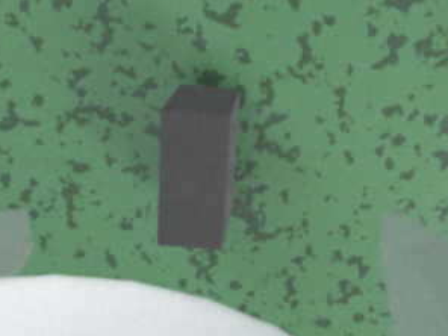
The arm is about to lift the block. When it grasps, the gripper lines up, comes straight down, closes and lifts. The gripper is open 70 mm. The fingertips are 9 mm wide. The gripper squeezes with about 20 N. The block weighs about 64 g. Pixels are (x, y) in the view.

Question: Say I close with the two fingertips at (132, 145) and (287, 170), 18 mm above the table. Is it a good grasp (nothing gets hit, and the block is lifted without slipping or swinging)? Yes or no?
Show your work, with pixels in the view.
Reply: Way in: clear.
The fingers overlap it by 26 mm from their tips.
Width at the pads: 27 mm
Once gripped, the pads press on it head-on.
Weight: about 64 g
Center of mass: (200, 163), 2 mm horizontally from the middle of where it's gripped
The pads can hold that.
Answer: Yes
